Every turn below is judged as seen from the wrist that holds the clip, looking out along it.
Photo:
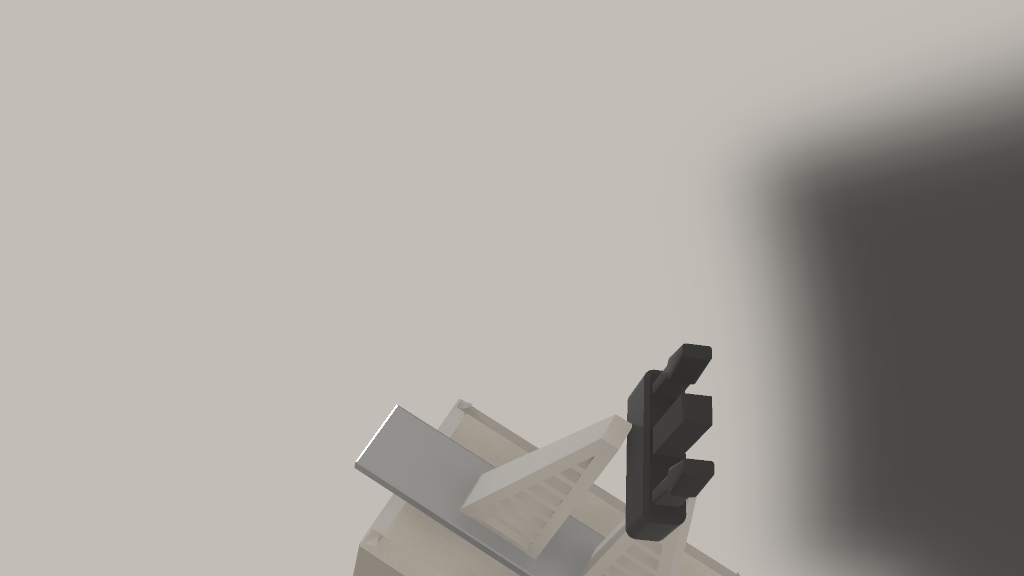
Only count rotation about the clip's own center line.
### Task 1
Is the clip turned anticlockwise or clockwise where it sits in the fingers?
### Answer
clockwise
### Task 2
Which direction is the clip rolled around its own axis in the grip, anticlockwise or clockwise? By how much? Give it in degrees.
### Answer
27.6 degrees clockwise
